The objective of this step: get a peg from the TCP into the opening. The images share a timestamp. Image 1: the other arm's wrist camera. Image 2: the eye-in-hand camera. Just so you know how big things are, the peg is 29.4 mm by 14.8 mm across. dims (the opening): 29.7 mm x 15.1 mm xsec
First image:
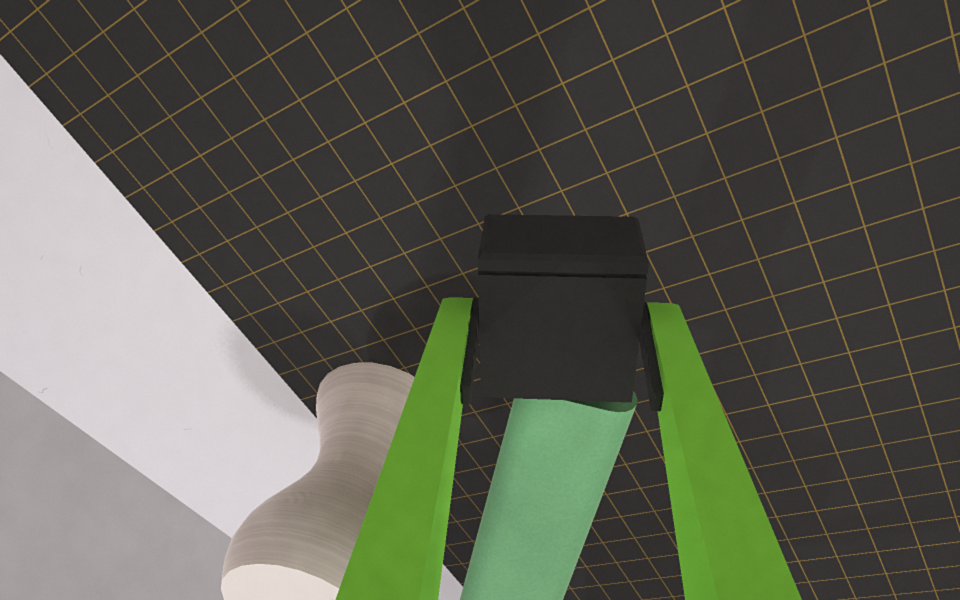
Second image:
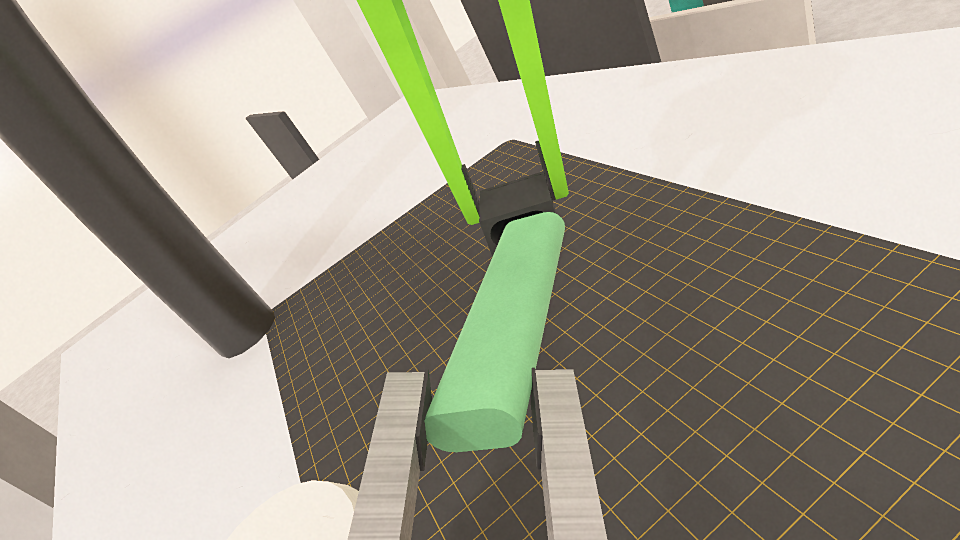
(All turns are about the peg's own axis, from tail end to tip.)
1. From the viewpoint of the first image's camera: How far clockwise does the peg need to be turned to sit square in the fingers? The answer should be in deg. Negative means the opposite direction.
-20
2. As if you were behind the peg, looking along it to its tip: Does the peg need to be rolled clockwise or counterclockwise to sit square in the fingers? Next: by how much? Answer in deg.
20° clockwise
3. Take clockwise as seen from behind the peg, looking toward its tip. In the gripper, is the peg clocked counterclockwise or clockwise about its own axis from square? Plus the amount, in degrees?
20° counterclockwise
